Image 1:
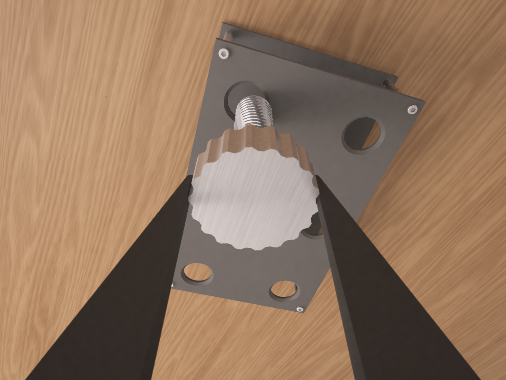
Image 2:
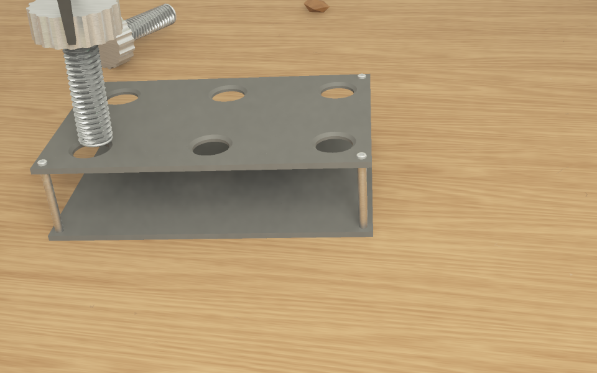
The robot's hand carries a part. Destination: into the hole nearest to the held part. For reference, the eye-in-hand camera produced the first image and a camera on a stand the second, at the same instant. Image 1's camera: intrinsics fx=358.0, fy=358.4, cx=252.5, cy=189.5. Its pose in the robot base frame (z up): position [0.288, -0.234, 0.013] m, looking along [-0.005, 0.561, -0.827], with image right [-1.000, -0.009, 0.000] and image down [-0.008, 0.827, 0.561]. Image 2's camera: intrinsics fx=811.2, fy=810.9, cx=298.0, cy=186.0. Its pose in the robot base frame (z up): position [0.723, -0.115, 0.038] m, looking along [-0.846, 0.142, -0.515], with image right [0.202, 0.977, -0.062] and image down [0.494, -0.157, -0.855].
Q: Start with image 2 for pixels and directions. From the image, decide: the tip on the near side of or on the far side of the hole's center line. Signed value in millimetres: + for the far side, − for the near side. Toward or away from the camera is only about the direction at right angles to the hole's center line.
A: 3

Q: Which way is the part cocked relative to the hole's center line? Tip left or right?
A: Left
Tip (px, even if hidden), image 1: (253, 111)
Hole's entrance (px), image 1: (246, 103)
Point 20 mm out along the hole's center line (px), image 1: (246, 117)
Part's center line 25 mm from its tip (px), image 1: (253, 132)
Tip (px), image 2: (96, 140)
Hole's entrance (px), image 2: (90, 147)
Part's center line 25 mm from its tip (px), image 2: (89, 100)
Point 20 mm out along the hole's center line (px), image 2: (83, 116)
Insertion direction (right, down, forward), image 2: [0.06, 0.86, 0.51]
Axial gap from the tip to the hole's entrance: 2 mm
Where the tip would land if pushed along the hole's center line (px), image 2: (97, 143)
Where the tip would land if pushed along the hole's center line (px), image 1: (253, 109)
